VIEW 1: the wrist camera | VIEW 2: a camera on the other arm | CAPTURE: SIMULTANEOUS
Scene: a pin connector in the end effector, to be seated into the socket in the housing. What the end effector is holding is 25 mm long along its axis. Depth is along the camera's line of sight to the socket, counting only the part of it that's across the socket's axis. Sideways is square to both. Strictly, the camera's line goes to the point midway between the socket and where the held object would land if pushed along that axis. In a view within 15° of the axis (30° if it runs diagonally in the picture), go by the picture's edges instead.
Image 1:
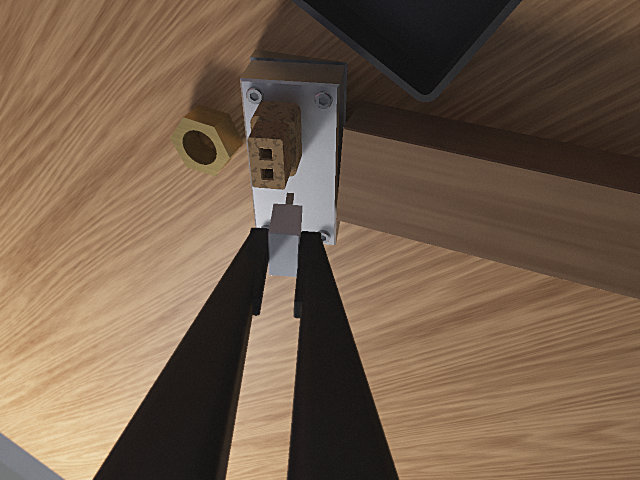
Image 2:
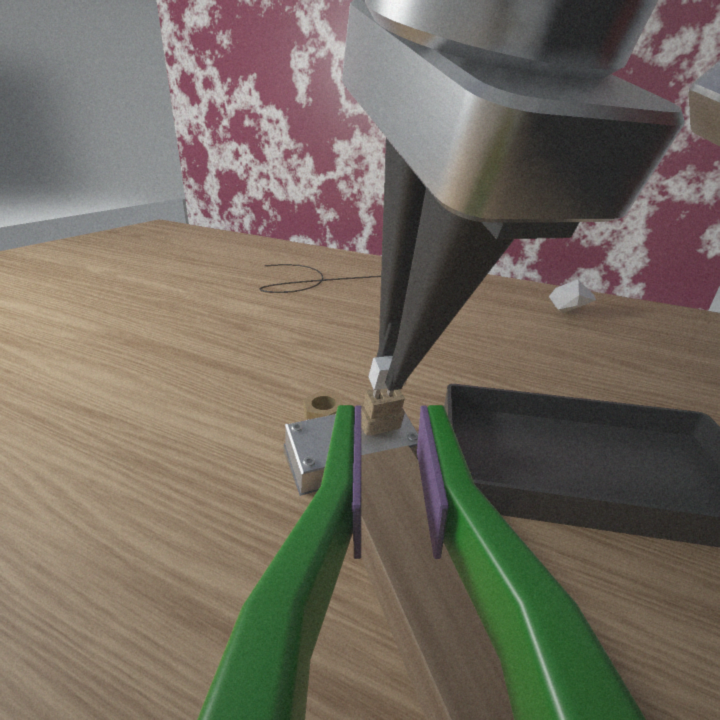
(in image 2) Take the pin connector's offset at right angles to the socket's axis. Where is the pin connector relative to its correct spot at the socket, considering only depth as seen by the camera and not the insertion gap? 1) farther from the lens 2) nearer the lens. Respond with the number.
2
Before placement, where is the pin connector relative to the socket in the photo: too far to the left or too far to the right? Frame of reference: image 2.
It's too far to the left.
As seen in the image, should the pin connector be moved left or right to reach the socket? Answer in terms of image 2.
Right
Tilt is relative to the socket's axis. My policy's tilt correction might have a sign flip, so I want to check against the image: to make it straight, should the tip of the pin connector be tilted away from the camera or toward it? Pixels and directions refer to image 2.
The tip should be tilted toward the camera.
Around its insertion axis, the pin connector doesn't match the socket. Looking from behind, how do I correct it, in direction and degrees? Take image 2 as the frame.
Counter-clockwise by 3.9°
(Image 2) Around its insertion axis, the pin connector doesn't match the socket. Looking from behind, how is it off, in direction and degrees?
Clockwise by 3.9°
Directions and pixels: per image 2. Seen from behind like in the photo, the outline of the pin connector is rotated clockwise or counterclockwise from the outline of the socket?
clockwise
